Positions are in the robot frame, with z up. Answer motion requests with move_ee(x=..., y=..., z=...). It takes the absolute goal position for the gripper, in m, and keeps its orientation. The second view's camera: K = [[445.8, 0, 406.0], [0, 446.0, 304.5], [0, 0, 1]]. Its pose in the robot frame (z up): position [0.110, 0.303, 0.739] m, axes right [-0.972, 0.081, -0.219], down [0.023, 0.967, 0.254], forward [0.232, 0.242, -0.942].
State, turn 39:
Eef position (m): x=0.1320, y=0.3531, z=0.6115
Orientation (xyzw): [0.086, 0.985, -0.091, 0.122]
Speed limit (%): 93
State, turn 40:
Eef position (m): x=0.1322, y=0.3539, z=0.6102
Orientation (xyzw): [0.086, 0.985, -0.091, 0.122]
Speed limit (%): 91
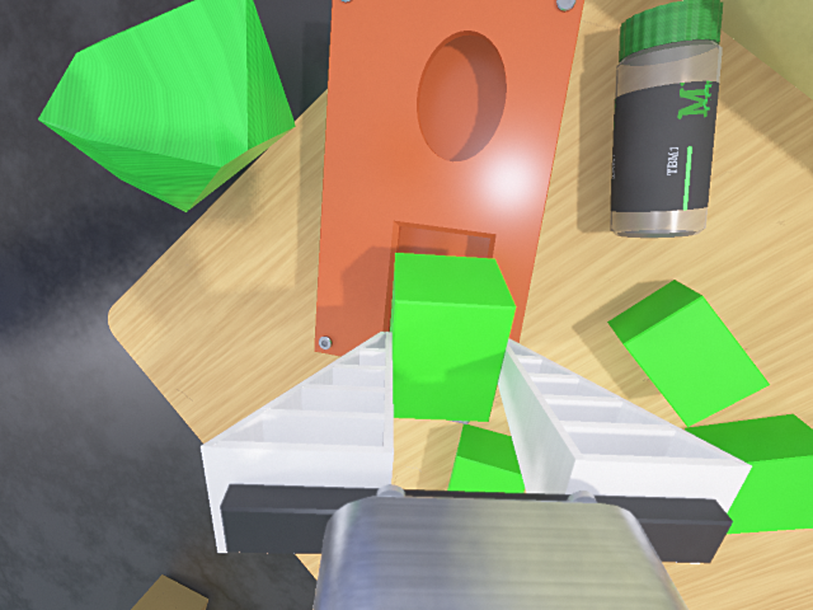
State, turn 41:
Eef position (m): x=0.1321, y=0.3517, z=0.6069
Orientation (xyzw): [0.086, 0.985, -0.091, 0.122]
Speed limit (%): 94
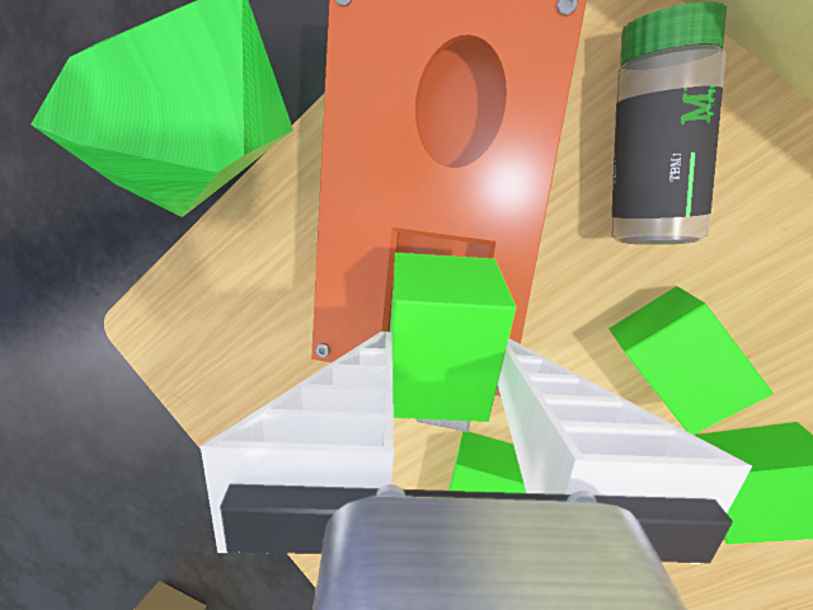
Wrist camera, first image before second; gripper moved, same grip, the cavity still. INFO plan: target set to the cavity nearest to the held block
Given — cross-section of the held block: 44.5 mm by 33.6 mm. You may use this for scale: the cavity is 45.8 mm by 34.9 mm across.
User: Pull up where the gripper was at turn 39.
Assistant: x=0.1320, y=0.3531, z=0.6115
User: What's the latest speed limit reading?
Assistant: 94%
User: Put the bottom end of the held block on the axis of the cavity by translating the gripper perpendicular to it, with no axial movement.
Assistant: move_ee(x=0.1349, y=0.3496, z=0.6069)
